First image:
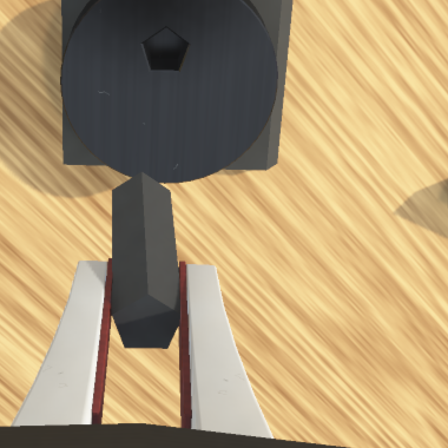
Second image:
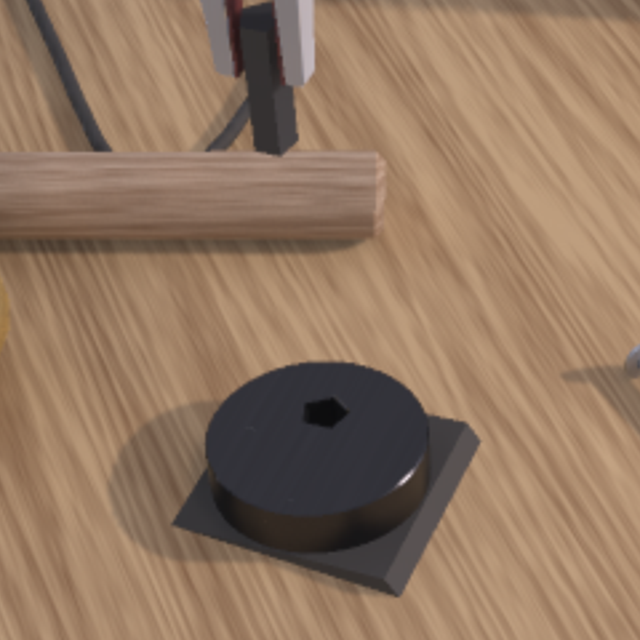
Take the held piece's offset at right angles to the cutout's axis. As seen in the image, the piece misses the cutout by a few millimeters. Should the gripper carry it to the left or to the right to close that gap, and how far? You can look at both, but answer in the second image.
To the right, 4.1 mm
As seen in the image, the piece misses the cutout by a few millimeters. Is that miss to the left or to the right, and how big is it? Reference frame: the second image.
To the left, 4.1 mm
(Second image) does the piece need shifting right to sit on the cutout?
yes
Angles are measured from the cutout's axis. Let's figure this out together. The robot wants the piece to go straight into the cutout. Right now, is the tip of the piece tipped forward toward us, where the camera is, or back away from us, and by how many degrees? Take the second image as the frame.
Back away from us, 6.4 degrees.
